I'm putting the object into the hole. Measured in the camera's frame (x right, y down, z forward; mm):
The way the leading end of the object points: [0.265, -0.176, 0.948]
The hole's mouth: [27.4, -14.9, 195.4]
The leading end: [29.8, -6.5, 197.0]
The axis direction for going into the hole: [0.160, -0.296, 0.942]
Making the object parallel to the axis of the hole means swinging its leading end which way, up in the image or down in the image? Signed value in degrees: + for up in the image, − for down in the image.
7

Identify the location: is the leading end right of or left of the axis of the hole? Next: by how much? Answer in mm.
2.5 mm right

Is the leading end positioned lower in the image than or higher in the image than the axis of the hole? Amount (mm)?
8.5 mm lower

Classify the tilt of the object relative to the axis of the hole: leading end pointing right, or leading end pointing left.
right
